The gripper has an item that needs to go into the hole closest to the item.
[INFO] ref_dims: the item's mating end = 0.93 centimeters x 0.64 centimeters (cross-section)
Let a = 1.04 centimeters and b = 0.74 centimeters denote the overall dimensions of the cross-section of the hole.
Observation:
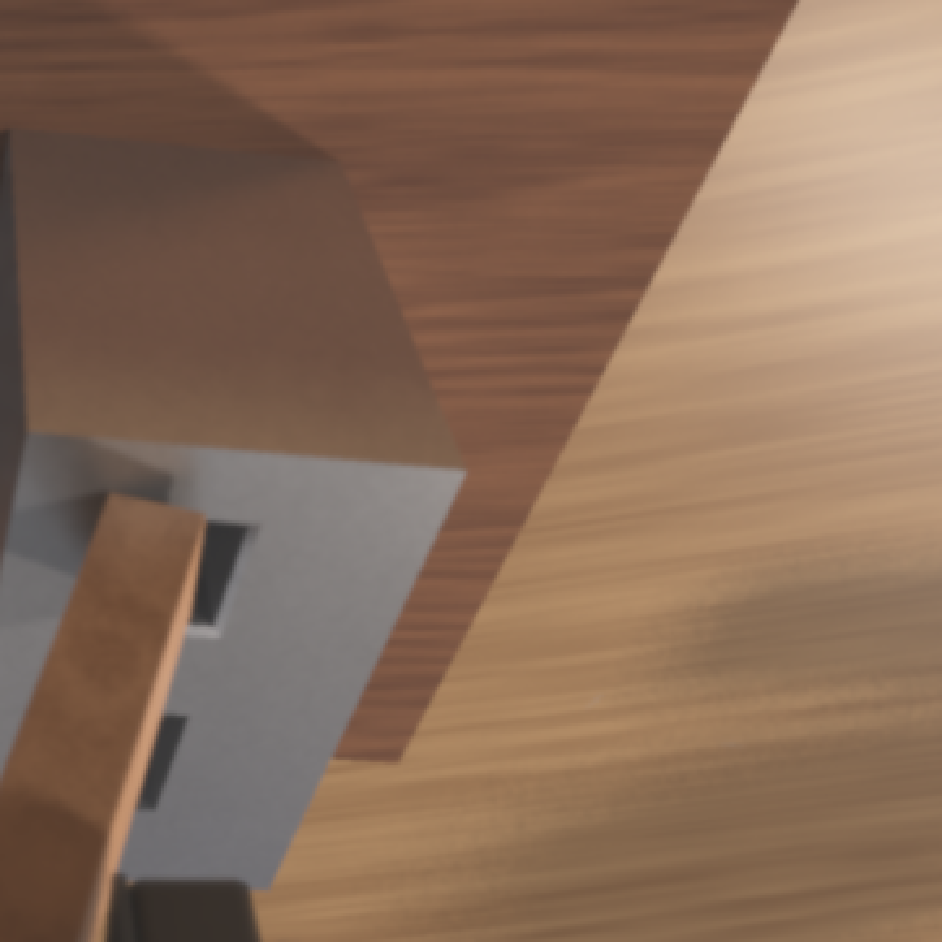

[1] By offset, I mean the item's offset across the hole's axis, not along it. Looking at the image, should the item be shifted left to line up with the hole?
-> No
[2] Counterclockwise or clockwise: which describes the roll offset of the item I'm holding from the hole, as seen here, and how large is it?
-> Counterclockwise, 6°.
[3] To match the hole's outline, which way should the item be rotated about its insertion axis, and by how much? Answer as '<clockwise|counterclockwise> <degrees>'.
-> clockwise 6
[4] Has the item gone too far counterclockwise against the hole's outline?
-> Yes
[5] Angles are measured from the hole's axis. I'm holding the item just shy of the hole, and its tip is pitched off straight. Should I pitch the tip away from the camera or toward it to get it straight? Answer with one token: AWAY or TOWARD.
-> TOWARD
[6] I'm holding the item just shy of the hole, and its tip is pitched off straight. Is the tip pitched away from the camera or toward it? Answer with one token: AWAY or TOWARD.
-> AWAY
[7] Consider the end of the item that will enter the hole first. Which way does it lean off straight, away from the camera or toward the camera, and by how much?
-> Away from the camera, 7°
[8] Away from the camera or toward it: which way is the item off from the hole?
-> toward
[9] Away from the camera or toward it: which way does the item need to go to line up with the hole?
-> away
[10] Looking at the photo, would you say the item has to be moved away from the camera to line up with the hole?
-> Yes
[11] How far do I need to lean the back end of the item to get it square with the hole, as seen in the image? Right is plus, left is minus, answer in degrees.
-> 17°
